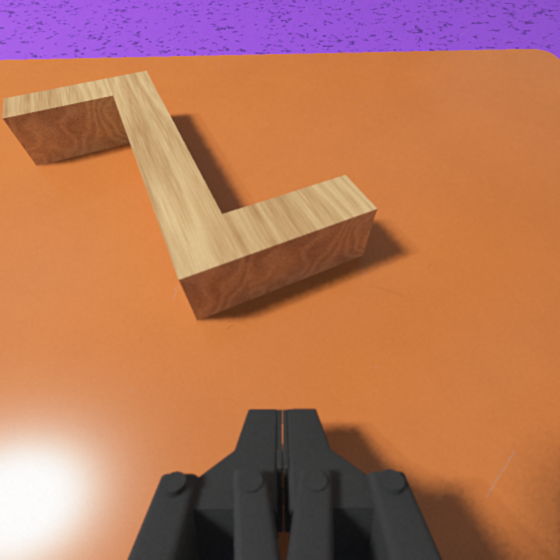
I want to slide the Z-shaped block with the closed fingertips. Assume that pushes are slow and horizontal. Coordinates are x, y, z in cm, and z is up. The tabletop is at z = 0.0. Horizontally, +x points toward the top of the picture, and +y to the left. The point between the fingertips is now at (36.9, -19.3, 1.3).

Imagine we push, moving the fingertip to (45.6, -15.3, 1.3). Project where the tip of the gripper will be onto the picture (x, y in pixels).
(189, 219)

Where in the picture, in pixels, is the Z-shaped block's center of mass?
(166, 169)

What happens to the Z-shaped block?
It slides along with almost no turn.

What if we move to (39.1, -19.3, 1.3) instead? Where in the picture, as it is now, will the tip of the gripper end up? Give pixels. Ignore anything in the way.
(282, 362)
